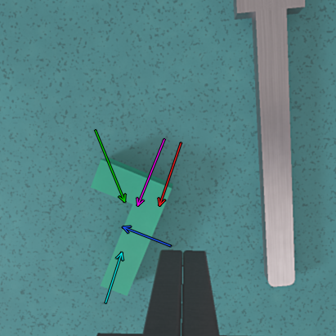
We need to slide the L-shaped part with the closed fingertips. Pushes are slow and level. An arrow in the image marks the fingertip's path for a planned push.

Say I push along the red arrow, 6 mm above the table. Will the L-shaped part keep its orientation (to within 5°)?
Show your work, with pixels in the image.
The push goes from [180, 143] to [159, 205].
In the image, it goes mostly down.
The center of mass is at [132, 220].
The push's line passes right of the center of mass.
Pushing down, right of the center of mass, turns it clockwise.
Answer: No
